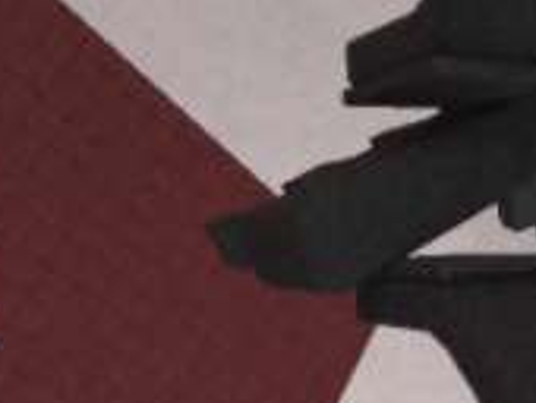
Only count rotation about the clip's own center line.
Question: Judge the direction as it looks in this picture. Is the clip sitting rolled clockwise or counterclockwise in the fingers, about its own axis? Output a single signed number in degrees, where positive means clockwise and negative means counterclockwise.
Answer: -25.6
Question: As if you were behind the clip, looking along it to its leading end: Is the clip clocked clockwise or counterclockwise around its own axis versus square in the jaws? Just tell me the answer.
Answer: counterclockwise
